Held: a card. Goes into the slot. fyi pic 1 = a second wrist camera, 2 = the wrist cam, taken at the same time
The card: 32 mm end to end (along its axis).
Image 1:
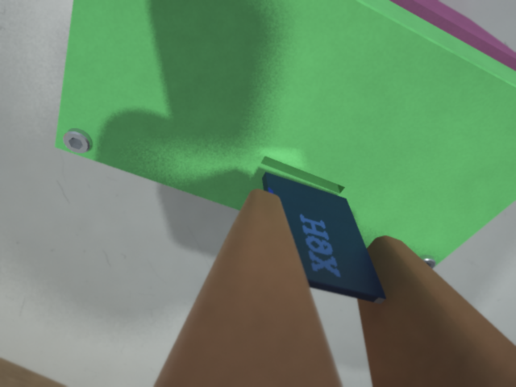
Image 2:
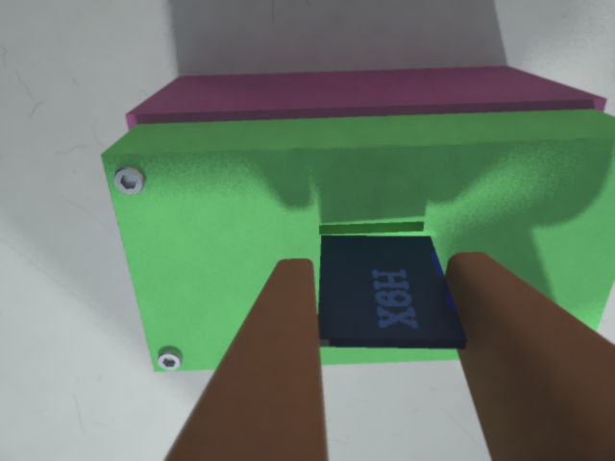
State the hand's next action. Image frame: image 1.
Tilt the card's tail end 6 deg left, pivoting on its leading end. Then guide it straight in.
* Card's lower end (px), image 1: (305, 188)
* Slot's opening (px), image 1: (303, 175)
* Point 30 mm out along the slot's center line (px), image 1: (314, 263)
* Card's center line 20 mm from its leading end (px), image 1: (321, 244)
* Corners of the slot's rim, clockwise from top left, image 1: (264, 155), (345, 187), (340, 193), (260, 163)
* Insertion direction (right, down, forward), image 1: [0.02, -0.65, 0.76]
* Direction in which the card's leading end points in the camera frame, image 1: [-0.08, -0.63, 0.77]
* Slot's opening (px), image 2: (371, 228)
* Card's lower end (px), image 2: (375, 239)
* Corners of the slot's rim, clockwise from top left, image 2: (318, 225), (424, 221), (423, 231), (318, 235)
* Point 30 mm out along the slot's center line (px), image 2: (397, 307)
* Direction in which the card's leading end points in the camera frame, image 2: [0.05, -0.52, 0.85]
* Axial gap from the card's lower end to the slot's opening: 0.005 m
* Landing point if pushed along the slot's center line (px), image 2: (371, 228)
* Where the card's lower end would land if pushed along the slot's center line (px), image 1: (303, 175)
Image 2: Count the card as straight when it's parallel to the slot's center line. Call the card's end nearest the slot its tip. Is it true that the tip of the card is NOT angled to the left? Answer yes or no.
yes
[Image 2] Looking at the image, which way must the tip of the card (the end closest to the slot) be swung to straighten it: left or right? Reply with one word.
left
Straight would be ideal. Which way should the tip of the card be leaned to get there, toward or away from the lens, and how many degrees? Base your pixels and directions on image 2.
Away from the lens, 2°
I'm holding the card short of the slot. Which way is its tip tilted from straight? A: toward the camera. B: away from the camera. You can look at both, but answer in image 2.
A
